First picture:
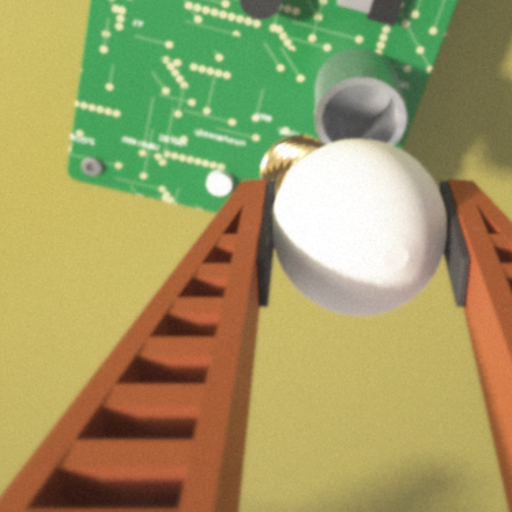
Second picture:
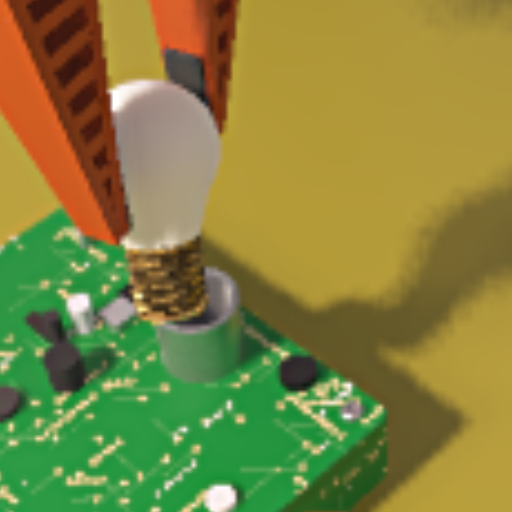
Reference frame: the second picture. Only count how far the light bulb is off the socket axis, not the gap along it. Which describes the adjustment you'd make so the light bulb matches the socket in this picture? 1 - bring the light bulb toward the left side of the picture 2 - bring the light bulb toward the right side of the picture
2

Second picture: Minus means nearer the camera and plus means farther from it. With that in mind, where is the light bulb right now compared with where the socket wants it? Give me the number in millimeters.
-11.9 mm

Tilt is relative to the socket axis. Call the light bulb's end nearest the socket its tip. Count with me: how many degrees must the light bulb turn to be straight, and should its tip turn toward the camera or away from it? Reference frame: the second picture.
24 degrees, away from the camera.
